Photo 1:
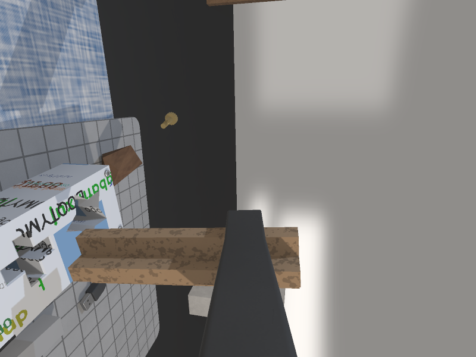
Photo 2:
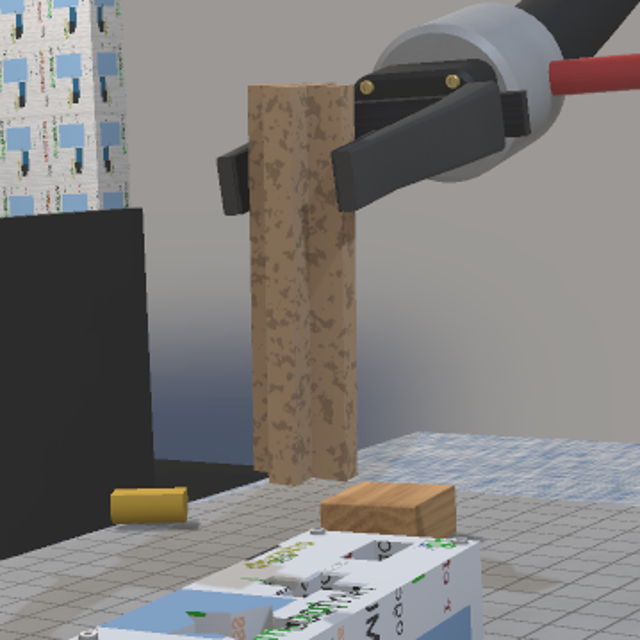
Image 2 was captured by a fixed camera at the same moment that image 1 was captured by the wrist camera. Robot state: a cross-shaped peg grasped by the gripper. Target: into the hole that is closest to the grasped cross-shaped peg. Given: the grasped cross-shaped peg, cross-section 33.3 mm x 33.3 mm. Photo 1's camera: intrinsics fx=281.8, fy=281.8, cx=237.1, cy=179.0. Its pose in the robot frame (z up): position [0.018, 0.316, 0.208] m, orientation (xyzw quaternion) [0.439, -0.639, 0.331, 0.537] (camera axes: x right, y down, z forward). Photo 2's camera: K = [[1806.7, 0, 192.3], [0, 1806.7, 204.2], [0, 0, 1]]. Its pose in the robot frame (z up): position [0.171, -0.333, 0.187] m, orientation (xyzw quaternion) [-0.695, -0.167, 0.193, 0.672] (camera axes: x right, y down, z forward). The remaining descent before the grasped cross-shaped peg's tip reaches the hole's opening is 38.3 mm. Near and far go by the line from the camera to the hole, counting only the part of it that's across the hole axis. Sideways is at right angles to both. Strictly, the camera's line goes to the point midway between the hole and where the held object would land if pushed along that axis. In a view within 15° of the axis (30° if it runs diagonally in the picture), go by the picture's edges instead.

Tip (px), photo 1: (88, 256)
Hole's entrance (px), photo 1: (30, 258)
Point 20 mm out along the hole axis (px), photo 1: (57, 262)
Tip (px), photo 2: (305, 472)
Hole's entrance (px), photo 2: (312, 584)
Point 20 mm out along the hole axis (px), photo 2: (309, 524)
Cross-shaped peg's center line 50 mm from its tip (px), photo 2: (303, 322)
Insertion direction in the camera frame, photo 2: [0.04, 1.00, 0.02]
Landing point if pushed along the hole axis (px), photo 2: (310, 588)
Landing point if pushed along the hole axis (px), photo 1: (37, 249)
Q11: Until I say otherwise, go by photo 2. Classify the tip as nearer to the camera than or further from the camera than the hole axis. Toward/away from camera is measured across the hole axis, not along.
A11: Nearer
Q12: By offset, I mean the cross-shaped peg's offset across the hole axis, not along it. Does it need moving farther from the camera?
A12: Yes.
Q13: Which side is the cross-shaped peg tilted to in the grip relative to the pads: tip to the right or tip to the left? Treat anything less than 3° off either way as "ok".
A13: Left
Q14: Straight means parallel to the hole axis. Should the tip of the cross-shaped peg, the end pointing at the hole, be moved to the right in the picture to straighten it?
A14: Yes
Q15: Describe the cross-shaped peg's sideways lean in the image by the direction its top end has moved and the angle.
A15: Right, 2°
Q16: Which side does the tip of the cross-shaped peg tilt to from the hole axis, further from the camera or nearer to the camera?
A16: Further
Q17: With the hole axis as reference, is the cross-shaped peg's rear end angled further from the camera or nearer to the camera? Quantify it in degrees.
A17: Nearer, 5°
